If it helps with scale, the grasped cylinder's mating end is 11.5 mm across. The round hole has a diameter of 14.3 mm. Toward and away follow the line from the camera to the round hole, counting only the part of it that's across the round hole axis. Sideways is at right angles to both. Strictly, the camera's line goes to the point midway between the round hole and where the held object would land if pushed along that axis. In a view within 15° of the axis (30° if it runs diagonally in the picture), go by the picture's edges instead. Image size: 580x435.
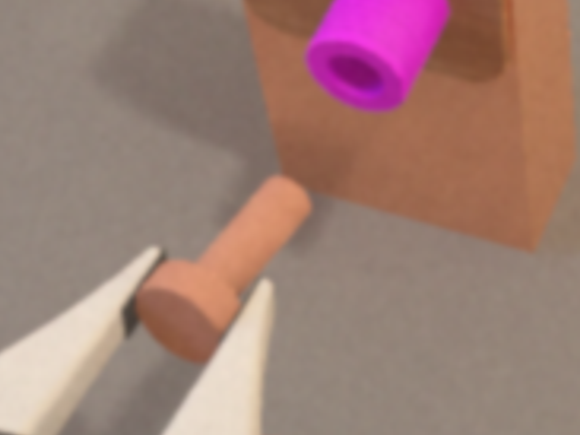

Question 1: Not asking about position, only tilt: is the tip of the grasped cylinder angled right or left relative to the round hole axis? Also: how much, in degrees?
10° right

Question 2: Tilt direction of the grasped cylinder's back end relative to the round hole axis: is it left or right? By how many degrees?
10° left

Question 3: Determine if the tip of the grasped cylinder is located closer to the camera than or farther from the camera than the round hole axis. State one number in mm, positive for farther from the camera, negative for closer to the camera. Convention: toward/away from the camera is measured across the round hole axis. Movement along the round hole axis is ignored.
3.2

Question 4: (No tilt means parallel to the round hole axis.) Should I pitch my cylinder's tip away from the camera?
No.

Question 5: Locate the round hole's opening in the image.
(355, 76)

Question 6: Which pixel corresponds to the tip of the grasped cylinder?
(287, 197)

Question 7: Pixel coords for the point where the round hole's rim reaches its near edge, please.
(363, 60)

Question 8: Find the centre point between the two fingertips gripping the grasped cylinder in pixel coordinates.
(214, 277)

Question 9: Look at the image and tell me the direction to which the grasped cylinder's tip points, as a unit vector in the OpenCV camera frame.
[0.45, -0.58, 0.68]

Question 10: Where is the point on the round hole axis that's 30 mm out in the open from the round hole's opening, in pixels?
(300, 176)

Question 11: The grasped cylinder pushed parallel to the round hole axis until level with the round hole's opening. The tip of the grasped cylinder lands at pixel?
(350, 82)

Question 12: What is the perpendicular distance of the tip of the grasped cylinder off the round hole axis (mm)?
3.2
